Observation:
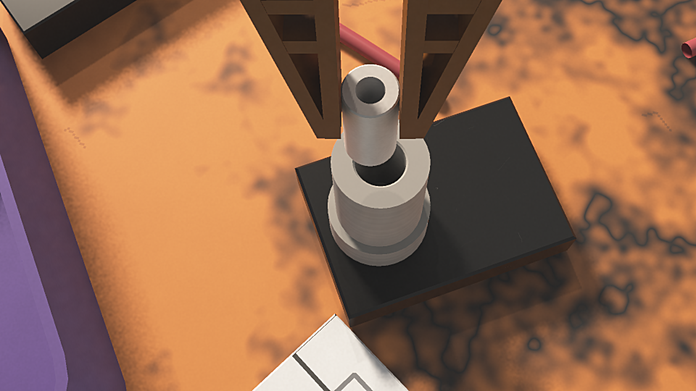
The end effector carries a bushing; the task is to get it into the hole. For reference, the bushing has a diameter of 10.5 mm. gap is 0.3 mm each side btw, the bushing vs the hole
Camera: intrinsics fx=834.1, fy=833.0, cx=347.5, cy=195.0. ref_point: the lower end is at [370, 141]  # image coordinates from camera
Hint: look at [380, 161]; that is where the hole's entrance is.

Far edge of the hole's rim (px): [380, 137]
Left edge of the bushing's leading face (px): [344, 141]
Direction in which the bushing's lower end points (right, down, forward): [0.02, 0.34, 0.94]
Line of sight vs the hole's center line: 22 deg
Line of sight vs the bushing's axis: 23 deg
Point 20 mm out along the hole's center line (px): [381, 122]
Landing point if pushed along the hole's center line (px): [370, 164]
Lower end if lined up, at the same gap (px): [381, 138]

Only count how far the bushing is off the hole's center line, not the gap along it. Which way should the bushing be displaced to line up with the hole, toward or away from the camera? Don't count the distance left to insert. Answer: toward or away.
away

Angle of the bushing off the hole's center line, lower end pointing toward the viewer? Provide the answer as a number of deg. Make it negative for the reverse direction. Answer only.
0
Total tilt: 0 deg
